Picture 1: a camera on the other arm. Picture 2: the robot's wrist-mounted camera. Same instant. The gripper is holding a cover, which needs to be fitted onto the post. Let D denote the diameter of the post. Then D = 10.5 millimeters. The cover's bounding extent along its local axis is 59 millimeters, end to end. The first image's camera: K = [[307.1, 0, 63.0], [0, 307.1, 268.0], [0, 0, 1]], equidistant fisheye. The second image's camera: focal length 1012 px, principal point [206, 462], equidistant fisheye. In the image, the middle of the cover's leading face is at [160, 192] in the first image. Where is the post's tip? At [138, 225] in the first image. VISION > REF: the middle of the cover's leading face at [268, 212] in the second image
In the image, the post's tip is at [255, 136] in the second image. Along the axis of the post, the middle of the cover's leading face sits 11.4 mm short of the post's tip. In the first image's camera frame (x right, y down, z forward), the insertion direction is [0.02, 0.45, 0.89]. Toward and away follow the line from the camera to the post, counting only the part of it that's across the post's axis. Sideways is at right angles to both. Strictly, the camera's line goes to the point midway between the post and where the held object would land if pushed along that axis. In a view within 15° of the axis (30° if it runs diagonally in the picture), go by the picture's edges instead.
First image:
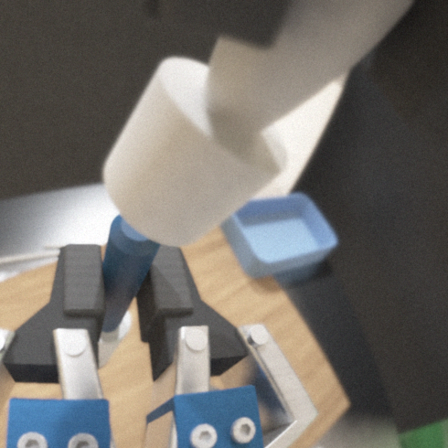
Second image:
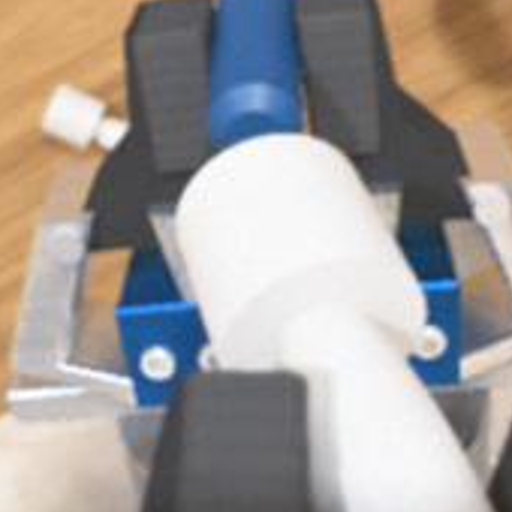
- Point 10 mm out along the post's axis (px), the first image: [149, 189]
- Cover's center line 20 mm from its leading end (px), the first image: [241, 95]
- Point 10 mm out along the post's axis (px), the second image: [254, 191]
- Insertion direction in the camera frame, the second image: [0.04, -0.78, 0.63]
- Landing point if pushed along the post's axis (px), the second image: [268, 148]
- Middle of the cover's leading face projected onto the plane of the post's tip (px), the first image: [145, 233]

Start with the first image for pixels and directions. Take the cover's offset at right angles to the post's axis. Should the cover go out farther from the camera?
Yes

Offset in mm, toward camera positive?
1 mm

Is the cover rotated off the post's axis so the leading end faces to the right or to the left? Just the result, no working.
Left

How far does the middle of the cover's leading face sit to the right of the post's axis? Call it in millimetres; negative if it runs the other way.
2

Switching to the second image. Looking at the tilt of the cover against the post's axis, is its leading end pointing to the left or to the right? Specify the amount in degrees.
Left, 16°

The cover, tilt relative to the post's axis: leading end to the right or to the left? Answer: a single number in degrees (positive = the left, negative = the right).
16

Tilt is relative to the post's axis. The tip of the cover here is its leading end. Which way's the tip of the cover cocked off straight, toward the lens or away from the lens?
Toward

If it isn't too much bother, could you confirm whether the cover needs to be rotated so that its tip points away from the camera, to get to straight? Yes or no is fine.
Yes
